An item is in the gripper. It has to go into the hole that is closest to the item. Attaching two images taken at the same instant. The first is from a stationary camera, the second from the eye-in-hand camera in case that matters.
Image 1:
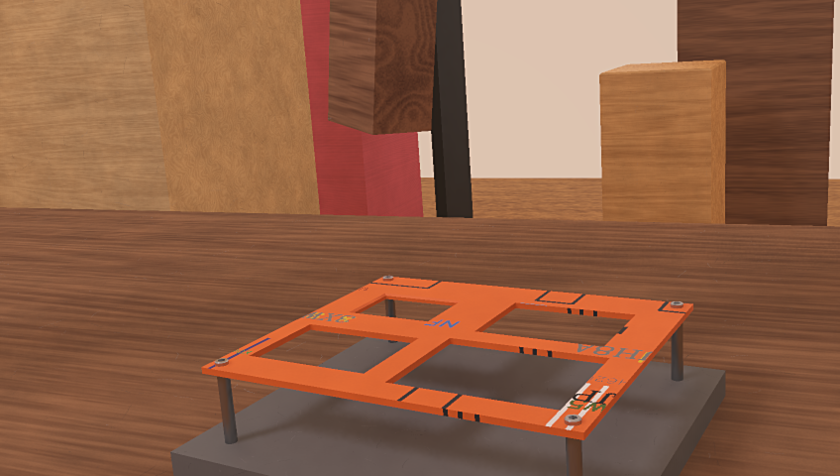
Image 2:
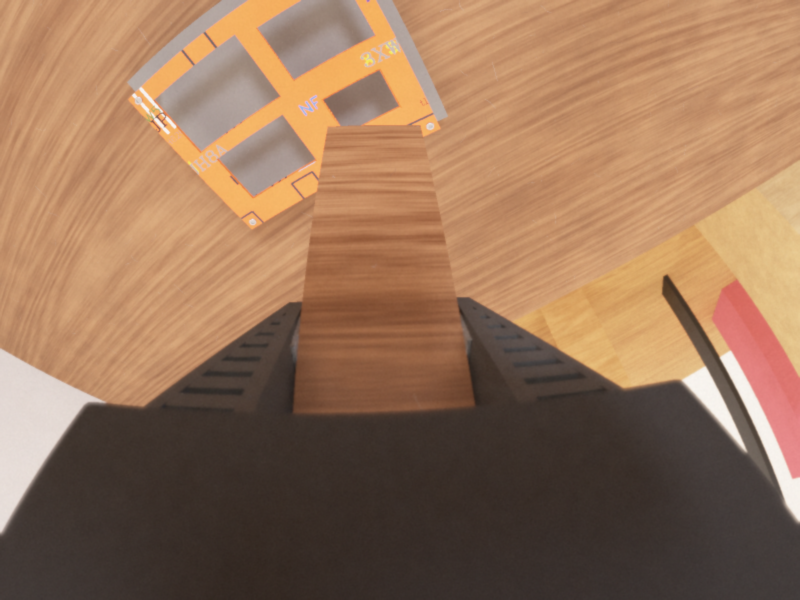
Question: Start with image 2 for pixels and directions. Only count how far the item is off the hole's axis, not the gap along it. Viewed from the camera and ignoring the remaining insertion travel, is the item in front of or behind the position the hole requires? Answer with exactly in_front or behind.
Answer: in_front
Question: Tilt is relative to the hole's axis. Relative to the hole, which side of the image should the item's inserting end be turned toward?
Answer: Left
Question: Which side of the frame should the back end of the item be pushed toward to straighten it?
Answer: Right
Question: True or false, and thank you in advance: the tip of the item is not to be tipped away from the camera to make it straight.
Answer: False
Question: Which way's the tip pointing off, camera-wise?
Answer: Toward the camera.
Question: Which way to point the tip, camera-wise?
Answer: Away from the camera.
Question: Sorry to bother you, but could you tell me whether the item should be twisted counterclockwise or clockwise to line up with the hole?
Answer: Counterclockwise
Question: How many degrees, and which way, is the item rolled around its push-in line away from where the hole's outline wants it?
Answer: 27° clockwise.
